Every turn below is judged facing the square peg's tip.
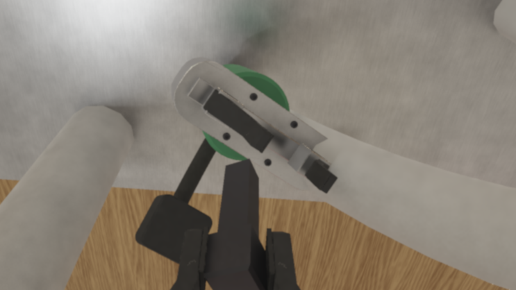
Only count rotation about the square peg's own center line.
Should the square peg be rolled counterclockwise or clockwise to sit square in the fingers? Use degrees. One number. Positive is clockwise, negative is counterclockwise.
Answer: -22.8
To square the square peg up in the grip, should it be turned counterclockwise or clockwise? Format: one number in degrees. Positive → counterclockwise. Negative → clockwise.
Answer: 22.8
